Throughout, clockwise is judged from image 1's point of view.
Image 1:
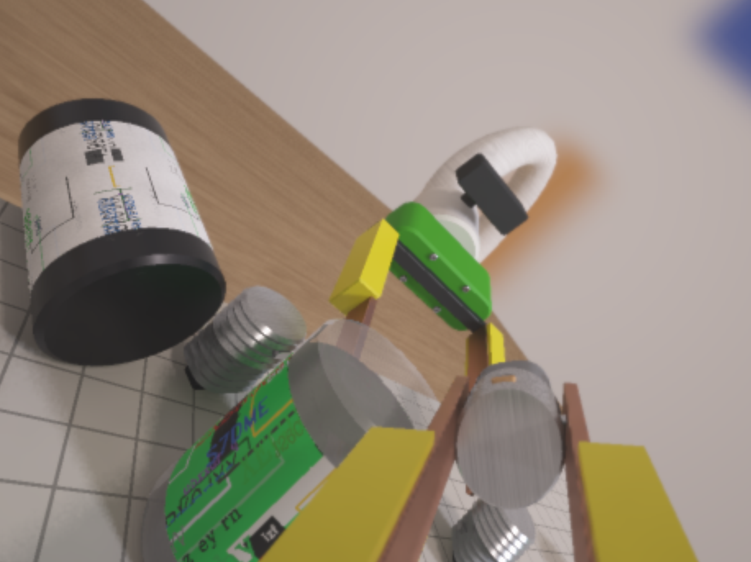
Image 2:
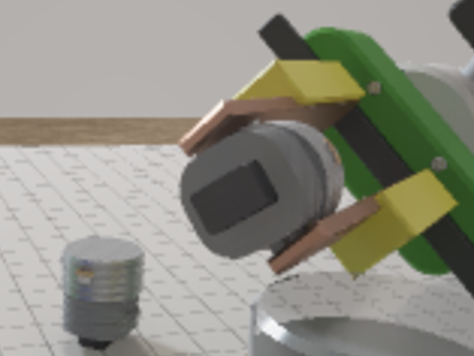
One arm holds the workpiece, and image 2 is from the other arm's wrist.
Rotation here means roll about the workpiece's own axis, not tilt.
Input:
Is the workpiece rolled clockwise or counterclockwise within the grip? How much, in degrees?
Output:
counterclockwise, 10 deg
